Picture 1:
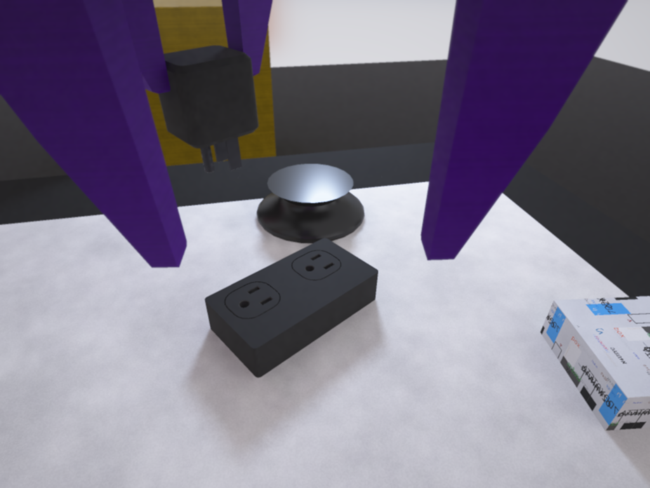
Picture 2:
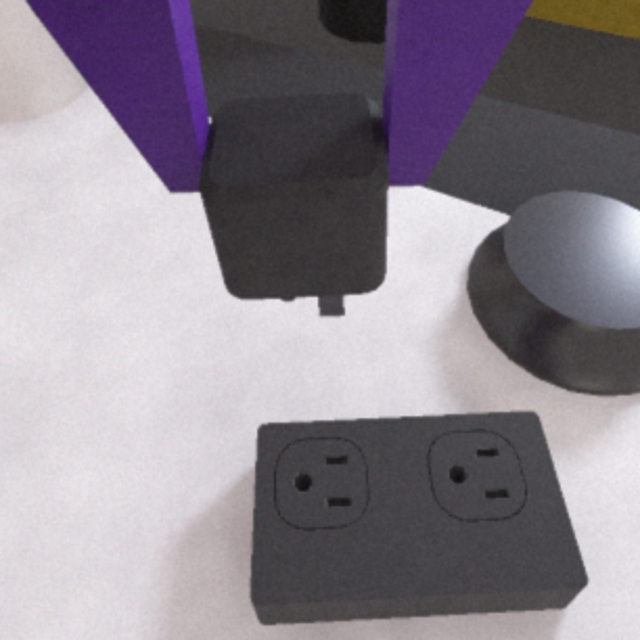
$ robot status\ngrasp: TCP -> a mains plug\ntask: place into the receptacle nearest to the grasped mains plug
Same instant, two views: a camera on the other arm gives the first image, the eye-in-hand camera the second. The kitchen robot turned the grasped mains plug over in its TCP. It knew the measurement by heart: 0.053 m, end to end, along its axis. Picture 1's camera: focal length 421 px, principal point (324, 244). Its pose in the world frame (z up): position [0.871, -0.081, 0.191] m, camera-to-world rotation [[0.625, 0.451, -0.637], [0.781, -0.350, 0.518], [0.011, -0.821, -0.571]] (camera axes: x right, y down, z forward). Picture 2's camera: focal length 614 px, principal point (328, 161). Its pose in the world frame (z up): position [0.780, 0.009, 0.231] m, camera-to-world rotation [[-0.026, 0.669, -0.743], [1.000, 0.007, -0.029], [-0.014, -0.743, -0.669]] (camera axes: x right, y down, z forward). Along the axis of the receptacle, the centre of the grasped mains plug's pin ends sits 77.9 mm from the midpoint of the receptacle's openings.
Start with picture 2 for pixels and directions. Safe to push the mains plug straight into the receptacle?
No. Tilt the mains plug's back end 2 degrees right, pivoting on its tip. Move the mains plug 16 mm towards the camera. Then push it straight in.
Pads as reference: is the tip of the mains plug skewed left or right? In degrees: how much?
2 degrees right
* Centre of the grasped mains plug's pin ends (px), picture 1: (220, 167)
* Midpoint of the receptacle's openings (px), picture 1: (252, 299)
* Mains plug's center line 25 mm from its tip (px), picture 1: (211, 118)
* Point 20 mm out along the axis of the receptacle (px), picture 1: (249, 272)
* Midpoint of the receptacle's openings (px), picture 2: (321, 481)
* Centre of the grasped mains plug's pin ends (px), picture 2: (311, 294)
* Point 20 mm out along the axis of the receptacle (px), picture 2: (319, 454)
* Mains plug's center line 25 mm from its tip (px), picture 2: (303, 229)
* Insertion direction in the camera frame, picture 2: [0.01, 0.74, 0.67]
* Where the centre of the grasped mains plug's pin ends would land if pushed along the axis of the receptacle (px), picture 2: (318, 431)
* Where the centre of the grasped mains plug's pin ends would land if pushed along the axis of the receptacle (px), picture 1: (237, 286)
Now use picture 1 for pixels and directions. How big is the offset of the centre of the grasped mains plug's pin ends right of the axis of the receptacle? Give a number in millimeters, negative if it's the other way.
-8
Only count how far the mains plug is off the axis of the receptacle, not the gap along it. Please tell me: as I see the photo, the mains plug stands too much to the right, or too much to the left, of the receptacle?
Too much to the left
